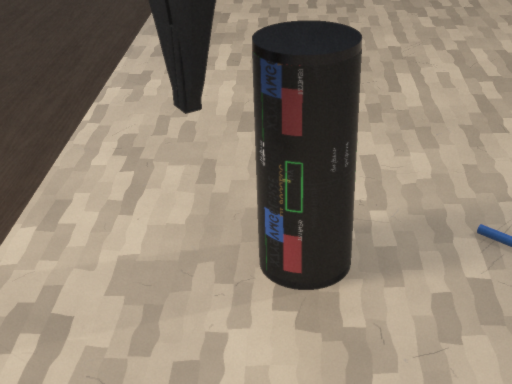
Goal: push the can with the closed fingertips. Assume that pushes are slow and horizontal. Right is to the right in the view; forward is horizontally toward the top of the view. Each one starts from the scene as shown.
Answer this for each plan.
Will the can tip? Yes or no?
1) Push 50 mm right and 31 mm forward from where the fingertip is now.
Yes
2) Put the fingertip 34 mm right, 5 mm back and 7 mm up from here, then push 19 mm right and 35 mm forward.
Yes
